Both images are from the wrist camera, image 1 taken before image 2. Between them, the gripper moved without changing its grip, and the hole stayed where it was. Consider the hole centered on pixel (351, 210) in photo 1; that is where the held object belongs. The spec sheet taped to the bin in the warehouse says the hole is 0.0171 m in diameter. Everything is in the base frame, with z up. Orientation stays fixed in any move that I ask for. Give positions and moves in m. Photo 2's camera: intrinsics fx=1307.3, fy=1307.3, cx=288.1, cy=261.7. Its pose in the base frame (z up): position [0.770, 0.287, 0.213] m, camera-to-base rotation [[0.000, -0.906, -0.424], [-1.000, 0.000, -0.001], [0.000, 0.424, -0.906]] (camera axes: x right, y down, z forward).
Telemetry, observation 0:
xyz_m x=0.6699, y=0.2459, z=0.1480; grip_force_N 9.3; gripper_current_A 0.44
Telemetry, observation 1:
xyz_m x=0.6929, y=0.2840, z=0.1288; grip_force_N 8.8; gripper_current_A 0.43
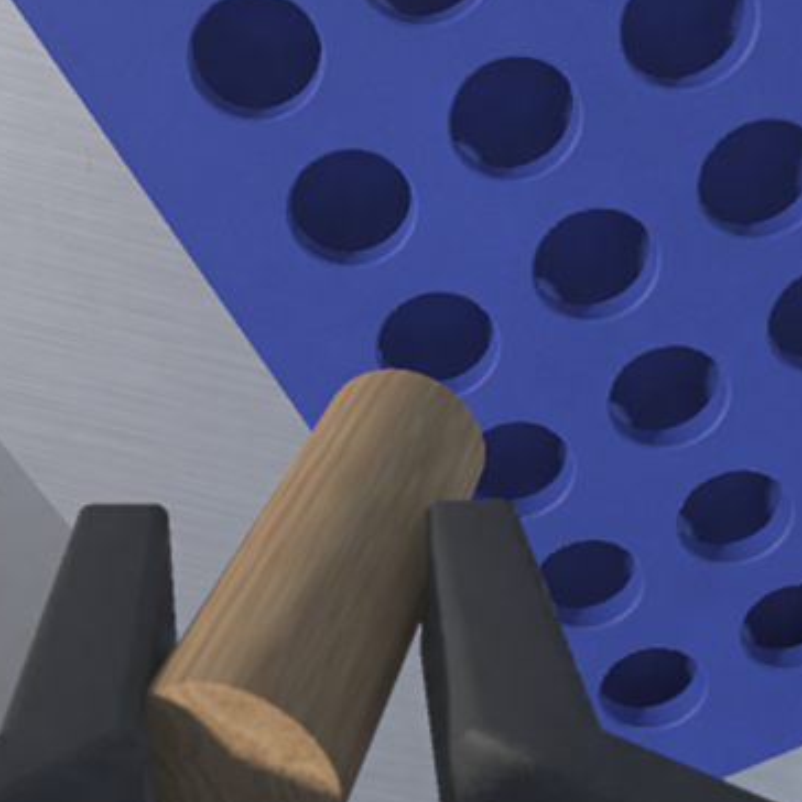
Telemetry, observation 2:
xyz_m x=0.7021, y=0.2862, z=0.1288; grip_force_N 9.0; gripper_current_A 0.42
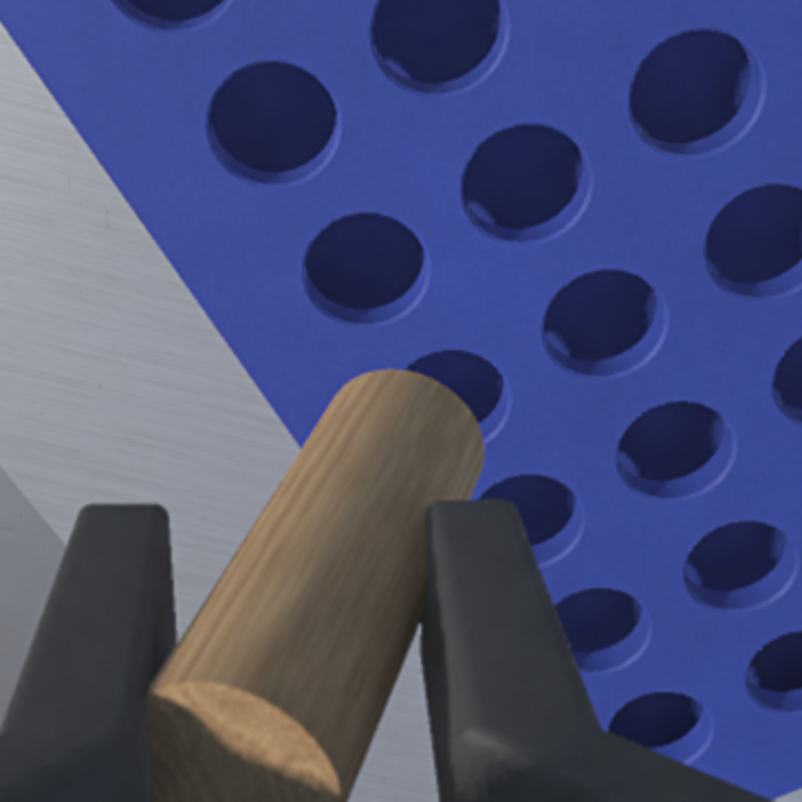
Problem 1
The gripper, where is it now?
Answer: x=0.7021, y=0.2862, z=0.1288
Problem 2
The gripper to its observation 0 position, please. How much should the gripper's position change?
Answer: x=-0.0322, y=-0.0403, z=0.0192
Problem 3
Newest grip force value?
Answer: 9.0 N
